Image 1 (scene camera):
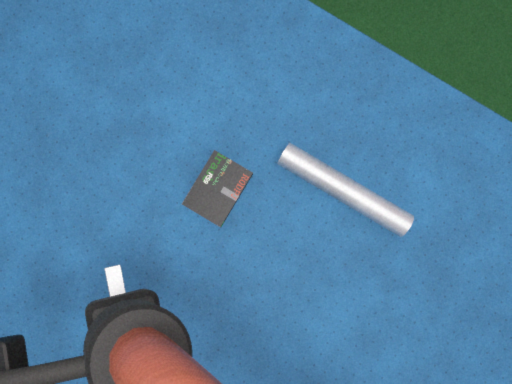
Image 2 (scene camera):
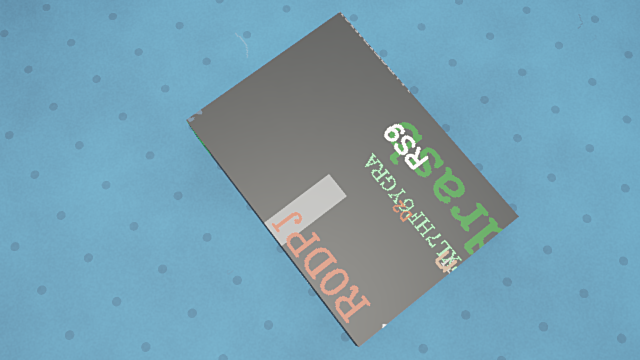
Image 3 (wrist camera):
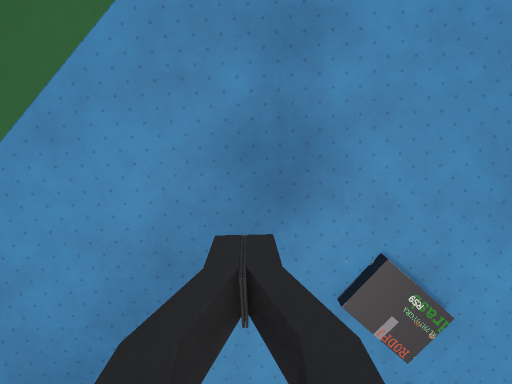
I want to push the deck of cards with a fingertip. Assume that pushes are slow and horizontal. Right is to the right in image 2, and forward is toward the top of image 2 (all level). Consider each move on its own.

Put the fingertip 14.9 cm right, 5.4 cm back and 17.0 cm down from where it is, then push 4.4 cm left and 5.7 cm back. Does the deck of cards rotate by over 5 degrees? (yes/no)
yes

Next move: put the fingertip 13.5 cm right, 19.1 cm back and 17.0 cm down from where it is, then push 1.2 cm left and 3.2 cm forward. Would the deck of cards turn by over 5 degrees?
No.

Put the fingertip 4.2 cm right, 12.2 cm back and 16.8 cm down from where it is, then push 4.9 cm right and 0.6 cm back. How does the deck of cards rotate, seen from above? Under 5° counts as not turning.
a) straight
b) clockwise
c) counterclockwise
b

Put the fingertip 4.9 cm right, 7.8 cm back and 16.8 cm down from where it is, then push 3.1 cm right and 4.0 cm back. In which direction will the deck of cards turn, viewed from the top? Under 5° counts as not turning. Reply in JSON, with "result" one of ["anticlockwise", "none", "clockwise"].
{"result": "anticlockwise"}

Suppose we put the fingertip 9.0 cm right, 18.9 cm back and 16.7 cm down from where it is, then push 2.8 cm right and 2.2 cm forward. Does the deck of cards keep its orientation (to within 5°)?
No
